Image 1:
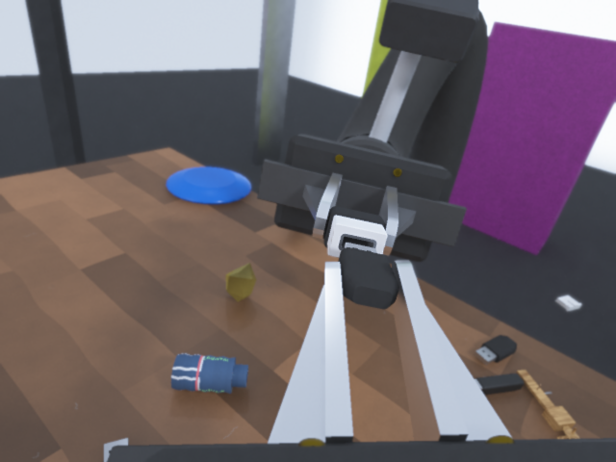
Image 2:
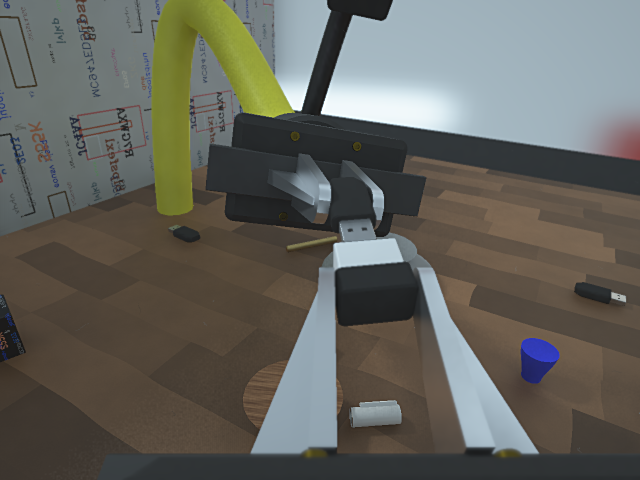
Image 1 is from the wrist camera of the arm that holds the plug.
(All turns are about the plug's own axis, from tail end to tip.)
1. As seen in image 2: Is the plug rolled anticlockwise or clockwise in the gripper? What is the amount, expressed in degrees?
14° anticlockwise

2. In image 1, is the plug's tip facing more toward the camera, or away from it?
away
